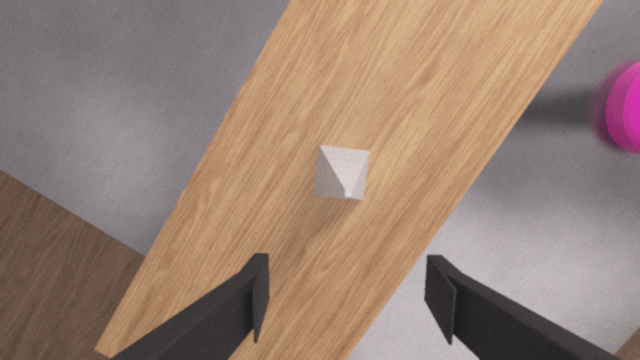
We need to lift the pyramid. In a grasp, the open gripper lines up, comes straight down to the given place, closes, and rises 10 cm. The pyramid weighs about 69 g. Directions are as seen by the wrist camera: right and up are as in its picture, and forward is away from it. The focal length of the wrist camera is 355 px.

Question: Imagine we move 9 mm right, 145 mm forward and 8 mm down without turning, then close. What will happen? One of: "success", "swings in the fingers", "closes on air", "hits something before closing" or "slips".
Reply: closes on air

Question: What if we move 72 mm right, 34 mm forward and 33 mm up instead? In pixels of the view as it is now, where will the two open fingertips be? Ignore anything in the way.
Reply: [431, 186] and [556, 187]

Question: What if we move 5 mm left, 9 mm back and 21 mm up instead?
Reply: [251, 224] and [419, 225]

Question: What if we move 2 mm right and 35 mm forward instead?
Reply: [283, 256] and [407, 257]

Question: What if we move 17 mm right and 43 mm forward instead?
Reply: [316, 252] and [434, 253]
